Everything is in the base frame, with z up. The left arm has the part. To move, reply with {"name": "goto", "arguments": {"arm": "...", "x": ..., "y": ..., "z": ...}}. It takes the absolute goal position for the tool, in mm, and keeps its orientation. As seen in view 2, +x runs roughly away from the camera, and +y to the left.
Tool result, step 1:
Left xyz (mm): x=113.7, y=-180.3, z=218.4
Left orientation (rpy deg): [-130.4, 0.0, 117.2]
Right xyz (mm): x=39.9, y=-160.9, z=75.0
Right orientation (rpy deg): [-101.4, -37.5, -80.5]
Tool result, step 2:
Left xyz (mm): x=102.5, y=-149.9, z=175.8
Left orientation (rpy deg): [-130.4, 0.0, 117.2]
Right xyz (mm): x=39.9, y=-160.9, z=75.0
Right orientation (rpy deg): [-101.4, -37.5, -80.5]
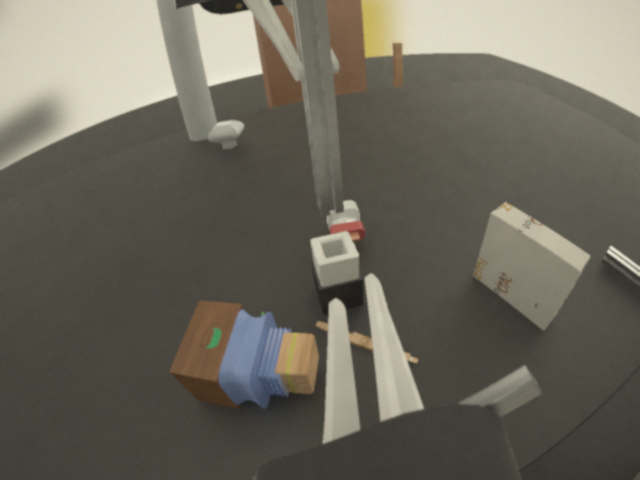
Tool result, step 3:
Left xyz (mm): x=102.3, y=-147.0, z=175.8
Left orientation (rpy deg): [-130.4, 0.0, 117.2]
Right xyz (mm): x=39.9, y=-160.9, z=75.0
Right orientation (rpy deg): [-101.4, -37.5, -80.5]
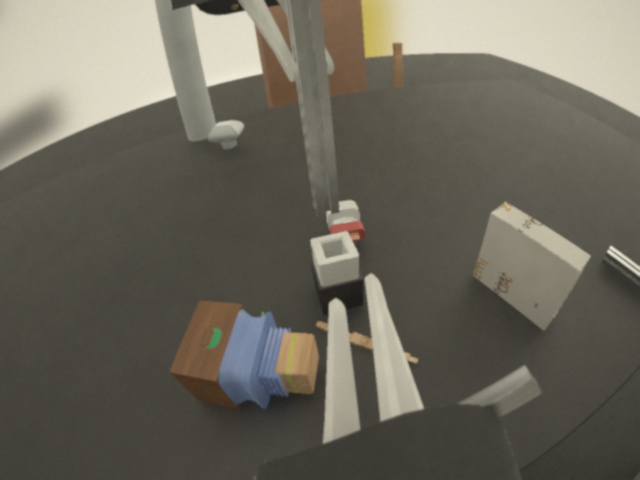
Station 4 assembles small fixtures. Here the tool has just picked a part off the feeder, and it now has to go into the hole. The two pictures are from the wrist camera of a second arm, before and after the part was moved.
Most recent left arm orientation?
[-130.4, 0.0, 117.2]

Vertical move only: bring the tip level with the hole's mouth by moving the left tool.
{"name": "goto", "arguments": {"arm": "left", "x": 102.3, "y": -147.0, "z": 146.0}}
